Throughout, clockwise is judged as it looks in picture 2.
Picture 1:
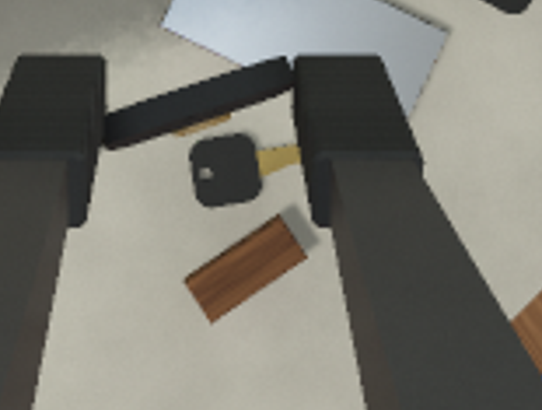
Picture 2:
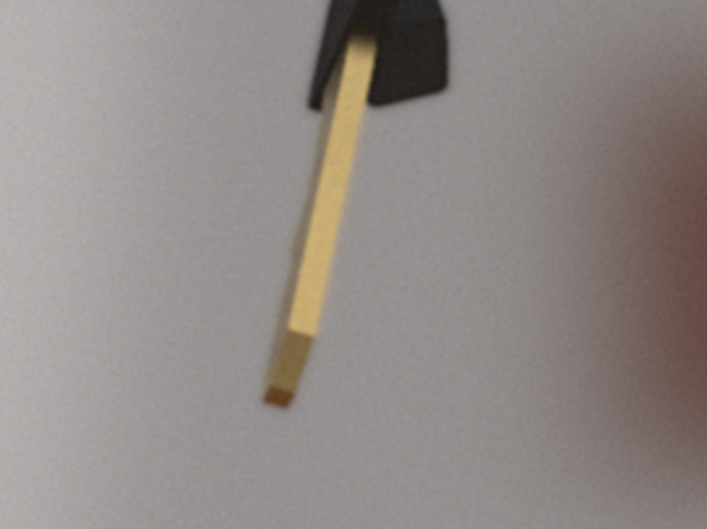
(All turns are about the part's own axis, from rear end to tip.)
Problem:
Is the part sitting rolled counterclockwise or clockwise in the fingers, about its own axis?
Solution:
Clockwise
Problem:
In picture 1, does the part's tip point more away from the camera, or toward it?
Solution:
Away
